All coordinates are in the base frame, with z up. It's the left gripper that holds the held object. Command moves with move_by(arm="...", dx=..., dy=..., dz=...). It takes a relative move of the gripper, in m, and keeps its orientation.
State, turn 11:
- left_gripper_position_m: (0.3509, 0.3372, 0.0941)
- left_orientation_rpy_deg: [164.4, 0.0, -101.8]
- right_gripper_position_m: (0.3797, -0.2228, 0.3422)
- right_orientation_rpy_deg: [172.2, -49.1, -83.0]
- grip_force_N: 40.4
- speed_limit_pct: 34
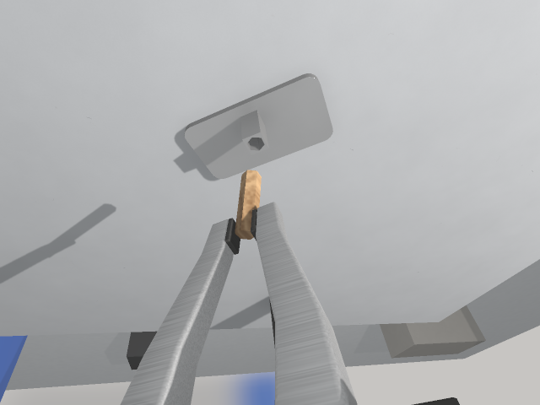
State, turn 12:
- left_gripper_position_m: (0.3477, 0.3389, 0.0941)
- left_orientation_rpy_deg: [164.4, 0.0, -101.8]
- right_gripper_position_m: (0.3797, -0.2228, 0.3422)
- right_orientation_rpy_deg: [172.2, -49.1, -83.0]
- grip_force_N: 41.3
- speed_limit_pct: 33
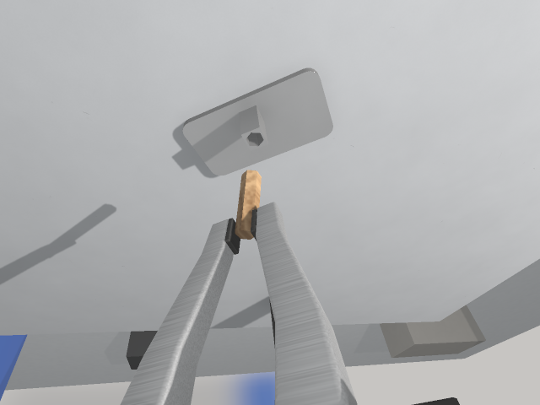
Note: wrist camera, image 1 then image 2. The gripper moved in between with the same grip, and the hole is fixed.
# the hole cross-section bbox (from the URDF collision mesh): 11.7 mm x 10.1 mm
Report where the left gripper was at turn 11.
(0.3509, 0.3372, 0.0941)

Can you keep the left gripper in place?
move_by(arm="left", dx=0.0000, dy=0.0000, dz=0.0000)

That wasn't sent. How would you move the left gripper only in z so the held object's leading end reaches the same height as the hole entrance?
move_by(arm="left", dx=0.0000, dy=0.0000, dz=-0.0345)
